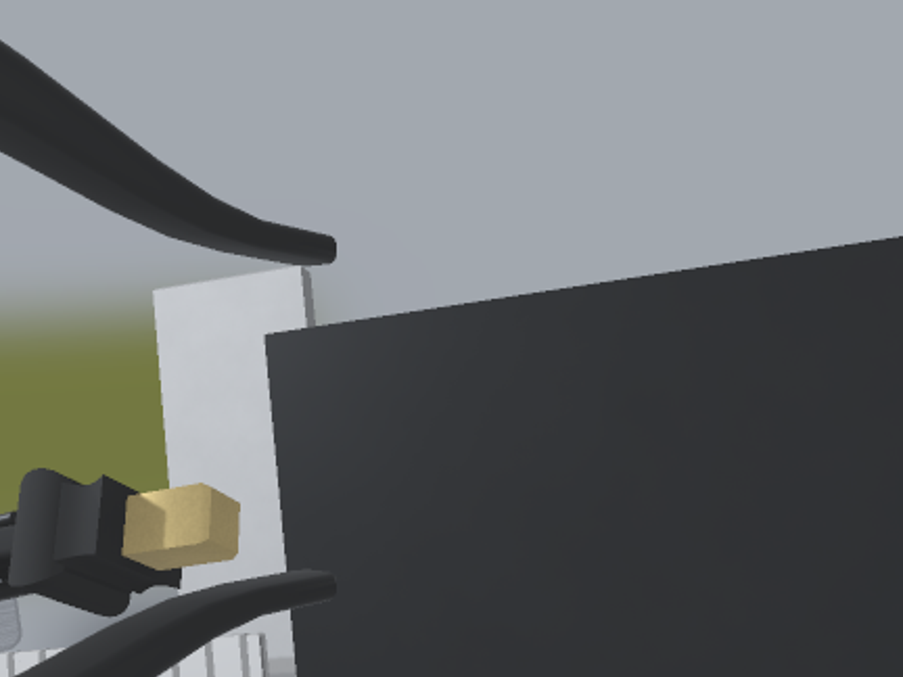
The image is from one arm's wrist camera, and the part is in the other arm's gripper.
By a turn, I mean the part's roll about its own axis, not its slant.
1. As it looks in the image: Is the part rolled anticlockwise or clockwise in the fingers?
clockwise
